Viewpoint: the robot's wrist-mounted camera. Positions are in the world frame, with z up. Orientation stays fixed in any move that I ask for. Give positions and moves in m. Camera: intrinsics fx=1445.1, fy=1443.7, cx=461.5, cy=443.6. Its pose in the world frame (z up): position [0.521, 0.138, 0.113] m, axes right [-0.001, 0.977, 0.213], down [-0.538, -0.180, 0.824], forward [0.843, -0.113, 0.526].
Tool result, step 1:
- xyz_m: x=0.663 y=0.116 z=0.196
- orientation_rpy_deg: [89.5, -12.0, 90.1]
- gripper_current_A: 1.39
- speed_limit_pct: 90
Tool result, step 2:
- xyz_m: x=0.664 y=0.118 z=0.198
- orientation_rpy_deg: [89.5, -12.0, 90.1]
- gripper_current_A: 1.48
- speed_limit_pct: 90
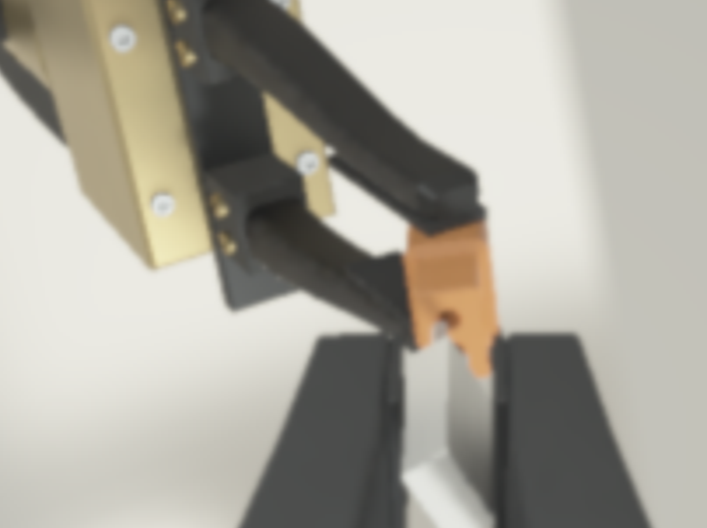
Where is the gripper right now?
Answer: x=0.664 y=0.118 z=0.198
